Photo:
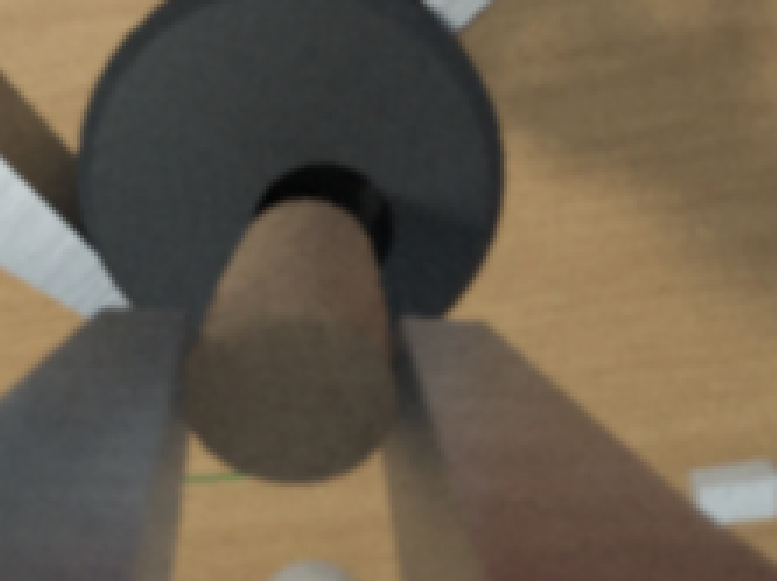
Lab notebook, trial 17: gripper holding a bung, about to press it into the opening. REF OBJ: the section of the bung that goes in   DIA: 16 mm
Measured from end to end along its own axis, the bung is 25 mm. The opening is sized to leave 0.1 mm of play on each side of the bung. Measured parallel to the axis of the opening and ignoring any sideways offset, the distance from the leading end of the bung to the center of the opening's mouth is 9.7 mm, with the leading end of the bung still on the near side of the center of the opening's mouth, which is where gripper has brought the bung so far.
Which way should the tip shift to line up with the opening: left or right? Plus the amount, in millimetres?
1.5 mm right

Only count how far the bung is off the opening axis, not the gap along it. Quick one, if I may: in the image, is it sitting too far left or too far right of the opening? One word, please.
left

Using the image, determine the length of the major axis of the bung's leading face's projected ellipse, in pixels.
134

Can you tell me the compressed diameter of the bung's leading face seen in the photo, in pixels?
122

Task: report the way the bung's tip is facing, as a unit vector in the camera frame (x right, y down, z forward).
[0.10, -0.55, 0.83]

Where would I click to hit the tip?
(306, 264)

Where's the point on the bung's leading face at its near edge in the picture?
(310, 200)

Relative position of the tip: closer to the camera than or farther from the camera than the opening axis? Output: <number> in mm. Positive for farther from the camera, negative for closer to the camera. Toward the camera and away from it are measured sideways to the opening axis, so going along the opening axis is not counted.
-0.5

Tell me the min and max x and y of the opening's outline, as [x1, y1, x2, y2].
[251, 162, 394, 295]

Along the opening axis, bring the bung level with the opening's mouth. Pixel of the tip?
(309, 227)

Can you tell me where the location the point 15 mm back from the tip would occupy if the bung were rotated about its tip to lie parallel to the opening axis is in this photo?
(299, 338)

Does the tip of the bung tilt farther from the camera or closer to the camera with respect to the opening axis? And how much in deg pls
0°

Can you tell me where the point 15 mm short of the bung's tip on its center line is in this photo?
(296, 338)

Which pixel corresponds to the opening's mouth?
(322, 232)
